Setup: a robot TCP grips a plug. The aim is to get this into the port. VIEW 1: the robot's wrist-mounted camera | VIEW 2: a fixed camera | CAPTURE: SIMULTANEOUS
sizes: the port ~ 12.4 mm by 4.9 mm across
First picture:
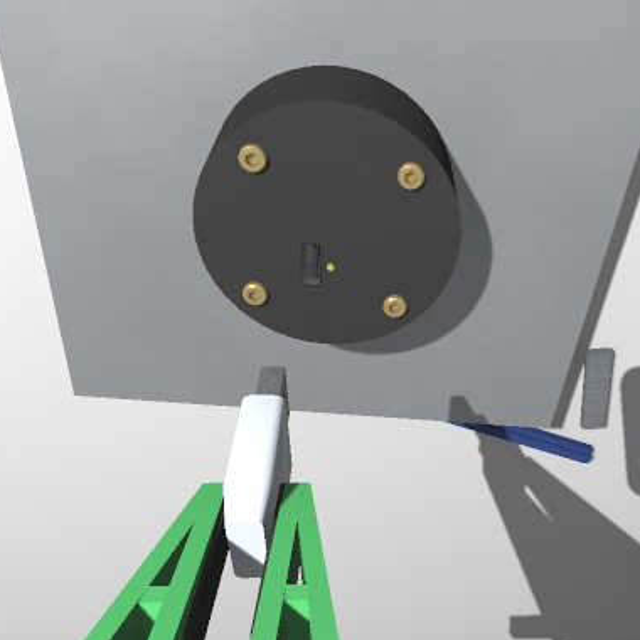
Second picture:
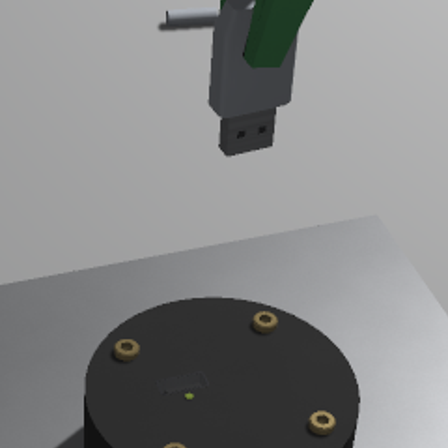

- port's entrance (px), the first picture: [311, 265]
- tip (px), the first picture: [275, 390]
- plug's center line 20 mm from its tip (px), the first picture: [263, 463]
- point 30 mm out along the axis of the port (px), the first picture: [302, 326]
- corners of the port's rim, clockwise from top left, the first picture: [303, 244], [321, 245], [319, 285], [302, 283]
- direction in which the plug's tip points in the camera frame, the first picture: [-0.06, -0.65, 0.76]
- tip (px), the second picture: [245, 147]
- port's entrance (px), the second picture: [182, 383]
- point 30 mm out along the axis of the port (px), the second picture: [188, 296]
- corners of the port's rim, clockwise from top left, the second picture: [157, 381], [201, 372], [208, 384], [163, 394]
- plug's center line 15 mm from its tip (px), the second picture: [250, 92]
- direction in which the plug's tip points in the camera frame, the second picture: [-0.01, 0.74, 0.67]
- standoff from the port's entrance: 70.8 mm
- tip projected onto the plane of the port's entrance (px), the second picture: [225, 368]
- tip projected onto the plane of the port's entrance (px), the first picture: [304, 221]

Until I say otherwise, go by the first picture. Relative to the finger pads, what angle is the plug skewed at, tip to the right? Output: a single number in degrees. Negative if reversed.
0

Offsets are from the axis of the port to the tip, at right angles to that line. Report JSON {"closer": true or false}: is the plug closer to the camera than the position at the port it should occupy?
{"closer": true}

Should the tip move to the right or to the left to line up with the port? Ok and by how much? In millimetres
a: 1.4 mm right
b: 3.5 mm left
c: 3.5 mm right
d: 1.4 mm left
c

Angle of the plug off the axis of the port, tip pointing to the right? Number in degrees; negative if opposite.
0

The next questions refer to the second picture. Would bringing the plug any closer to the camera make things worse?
No

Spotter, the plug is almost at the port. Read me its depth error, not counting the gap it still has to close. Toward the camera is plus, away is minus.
-6.9 mm

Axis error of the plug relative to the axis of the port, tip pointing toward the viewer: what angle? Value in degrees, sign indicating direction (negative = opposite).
0
